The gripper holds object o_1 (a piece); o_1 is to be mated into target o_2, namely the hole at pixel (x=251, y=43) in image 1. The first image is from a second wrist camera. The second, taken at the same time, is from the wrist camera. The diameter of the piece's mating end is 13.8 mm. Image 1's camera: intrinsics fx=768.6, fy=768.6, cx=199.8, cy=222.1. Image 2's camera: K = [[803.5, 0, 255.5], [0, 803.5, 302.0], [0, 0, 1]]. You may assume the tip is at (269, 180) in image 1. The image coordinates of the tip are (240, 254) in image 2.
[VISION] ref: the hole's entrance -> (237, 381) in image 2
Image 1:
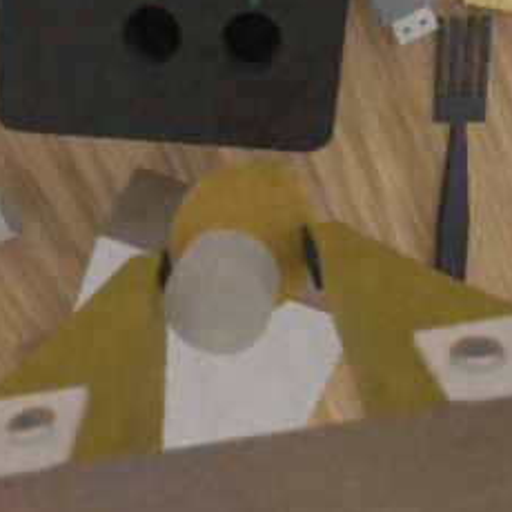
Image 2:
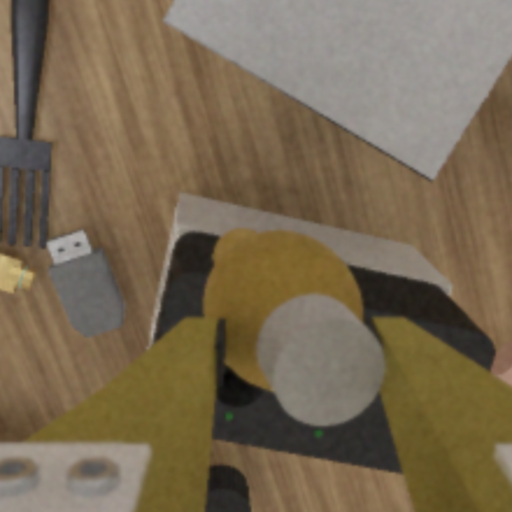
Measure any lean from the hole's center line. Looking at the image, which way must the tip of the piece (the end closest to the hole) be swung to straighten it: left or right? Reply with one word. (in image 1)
left
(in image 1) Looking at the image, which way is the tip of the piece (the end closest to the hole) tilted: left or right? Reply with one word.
right
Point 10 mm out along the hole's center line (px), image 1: (251, 47)
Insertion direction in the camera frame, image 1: [0.07, -0.33, 0.94]
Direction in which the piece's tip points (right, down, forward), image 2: [-0.21, -0.31, 0.93]
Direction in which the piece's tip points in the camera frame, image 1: [0.21, -0.34, 0.92]
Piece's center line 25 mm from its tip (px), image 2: (263, 284)
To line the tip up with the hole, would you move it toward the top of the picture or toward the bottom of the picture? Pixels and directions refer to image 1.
Up
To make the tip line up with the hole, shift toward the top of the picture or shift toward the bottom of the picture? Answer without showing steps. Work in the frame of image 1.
Up
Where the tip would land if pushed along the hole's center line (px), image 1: (269, 178)
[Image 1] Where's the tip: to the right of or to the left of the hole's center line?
Right
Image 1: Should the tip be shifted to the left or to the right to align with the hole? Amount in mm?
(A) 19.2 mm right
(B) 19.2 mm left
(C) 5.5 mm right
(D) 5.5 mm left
D
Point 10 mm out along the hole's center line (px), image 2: (239, 397)
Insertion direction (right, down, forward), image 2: [-0.07, -0.32, 0.95]
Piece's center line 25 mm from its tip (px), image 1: (256, 212)
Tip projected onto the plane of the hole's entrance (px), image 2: (240, 252)
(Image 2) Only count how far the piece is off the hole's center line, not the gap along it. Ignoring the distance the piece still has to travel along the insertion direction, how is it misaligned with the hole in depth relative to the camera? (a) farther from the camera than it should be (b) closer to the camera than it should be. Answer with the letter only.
b
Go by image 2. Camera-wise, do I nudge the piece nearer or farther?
farther
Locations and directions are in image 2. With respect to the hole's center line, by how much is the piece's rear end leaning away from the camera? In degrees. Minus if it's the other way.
1
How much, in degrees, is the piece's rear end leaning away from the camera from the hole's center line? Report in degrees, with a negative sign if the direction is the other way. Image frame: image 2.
1
